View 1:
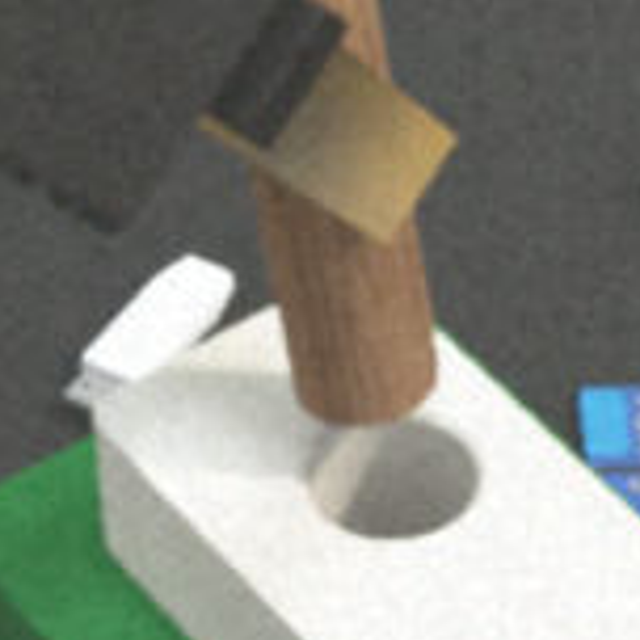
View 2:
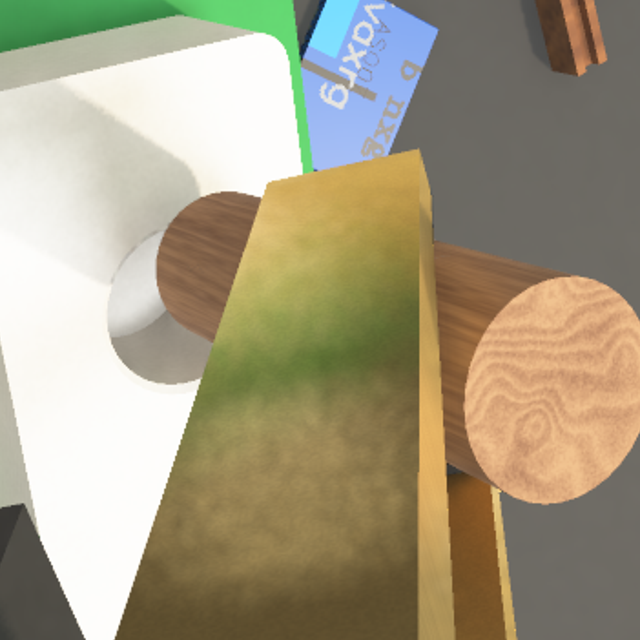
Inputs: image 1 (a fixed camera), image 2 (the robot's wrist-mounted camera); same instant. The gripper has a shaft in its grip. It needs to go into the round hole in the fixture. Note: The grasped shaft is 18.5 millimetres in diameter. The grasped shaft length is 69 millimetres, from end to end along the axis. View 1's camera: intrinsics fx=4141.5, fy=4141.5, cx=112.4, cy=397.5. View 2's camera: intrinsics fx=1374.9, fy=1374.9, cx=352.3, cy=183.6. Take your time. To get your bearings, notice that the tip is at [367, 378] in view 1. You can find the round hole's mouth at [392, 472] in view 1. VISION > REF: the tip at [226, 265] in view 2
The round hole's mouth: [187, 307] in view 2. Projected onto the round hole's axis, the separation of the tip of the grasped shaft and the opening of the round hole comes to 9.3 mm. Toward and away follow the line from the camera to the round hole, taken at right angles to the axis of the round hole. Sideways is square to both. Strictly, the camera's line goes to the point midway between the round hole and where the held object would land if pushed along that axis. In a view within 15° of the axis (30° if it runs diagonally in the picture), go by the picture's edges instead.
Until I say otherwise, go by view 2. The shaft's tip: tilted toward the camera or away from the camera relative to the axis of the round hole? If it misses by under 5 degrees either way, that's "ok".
Away
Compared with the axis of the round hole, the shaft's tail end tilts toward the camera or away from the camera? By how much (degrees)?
Toward, 8 degrees
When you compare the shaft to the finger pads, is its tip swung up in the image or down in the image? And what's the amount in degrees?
Down, 10 degrees
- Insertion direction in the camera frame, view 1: [0.06, 0.71, 0.70]
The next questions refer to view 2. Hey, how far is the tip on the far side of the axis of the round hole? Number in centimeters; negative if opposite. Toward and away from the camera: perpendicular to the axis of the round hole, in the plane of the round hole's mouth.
-0.38
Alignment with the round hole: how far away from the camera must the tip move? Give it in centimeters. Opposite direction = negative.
0.38
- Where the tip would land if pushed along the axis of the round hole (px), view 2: [192, 247]
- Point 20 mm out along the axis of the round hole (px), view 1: [389, 358]
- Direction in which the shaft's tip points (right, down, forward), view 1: [0.19, 0.74, 0.64]
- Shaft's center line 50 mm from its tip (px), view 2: [435, 343]
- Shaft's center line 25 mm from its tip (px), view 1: [337, 224]
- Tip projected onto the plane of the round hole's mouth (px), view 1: [368, 430]
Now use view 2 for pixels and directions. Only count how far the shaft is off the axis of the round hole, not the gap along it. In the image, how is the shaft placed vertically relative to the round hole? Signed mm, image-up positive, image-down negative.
+7.1 mm
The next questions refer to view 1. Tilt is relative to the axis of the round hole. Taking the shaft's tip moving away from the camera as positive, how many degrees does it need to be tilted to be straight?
4°
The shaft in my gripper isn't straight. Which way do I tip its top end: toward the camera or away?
Toward the camera.
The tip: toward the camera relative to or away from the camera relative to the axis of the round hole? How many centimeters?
Away, 0.75 cm
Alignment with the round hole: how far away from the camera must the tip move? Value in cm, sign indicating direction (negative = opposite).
-0.75
